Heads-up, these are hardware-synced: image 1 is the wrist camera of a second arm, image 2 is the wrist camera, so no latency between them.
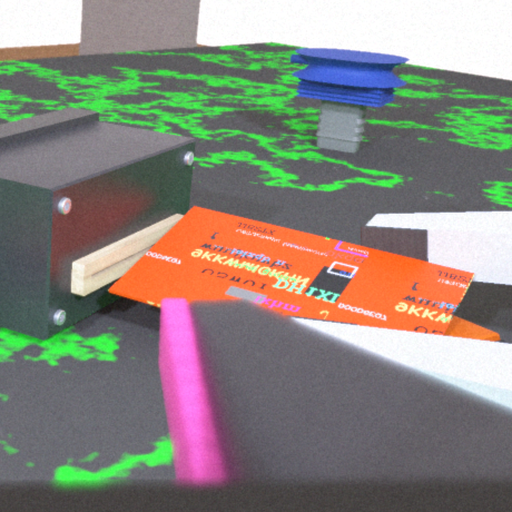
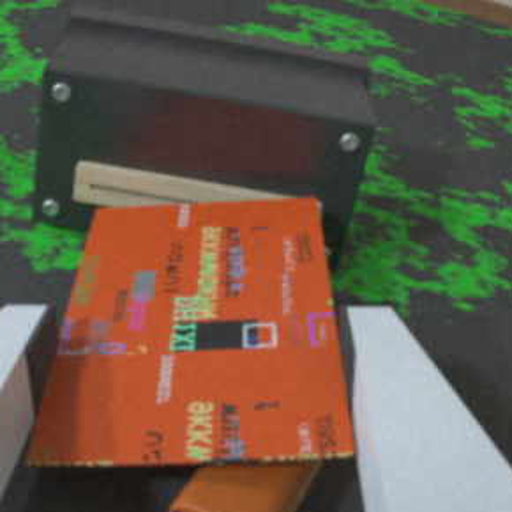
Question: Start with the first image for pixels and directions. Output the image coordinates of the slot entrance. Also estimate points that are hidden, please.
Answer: (139,253)

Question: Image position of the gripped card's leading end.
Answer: (153,246)

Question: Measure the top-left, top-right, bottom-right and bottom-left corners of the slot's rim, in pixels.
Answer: (93,274), (180,230), (179,234), (92,278)

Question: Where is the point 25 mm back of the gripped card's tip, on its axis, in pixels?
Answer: (230,266)

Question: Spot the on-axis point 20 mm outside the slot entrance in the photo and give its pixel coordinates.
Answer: (199,268)

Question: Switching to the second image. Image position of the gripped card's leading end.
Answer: (205,203)

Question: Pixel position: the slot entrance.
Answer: (196,204)

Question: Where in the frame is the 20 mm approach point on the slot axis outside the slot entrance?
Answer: (190,244)

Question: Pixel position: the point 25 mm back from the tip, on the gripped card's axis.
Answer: (201,259)

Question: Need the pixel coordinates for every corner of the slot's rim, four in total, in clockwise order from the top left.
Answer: (94,184), (300,220), (299,224), (93,189)

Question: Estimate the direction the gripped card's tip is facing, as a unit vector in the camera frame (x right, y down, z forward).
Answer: [-0.03, -0.51, 0.86]

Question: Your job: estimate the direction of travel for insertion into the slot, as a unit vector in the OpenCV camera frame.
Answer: [0.00, -0.47, 0.88]

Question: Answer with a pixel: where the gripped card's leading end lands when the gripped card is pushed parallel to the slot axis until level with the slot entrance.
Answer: (206,197)

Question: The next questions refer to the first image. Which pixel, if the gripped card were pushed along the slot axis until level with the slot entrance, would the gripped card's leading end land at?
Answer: (143,243)

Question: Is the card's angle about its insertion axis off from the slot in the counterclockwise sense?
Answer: Yes.

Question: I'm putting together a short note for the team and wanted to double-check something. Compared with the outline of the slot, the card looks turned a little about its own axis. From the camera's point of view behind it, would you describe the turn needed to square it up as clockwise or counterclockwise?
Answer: Clockwise

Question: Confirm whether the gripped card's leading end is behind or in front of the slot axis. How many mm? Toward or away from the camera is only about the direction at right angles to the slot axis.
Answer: 1 mm behind

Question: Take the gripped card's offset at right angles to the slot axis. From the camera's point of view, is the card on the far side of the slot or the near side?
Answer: The far side

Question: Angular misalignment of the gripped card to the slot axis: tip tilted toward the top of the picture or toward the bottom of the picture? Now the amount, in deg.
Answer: 1° up

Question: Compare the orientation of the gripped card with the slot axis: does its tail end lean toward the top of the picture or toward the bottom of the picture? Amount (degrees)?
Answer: 1° down

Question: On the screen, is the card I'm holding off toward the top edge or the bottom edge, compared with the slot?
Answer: top

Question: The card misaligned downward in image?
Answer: No

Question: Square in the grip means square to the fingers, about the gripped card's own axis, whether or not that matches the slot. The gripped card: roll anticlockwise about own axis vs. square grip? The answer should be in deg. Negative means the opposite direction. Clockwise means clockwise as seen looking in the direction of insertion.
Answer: +2

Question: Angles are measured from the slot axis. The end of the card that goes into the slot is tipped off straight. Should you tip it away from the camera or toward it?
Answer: away

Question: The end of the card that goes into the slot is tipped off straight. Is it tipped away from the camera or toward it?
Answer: toward
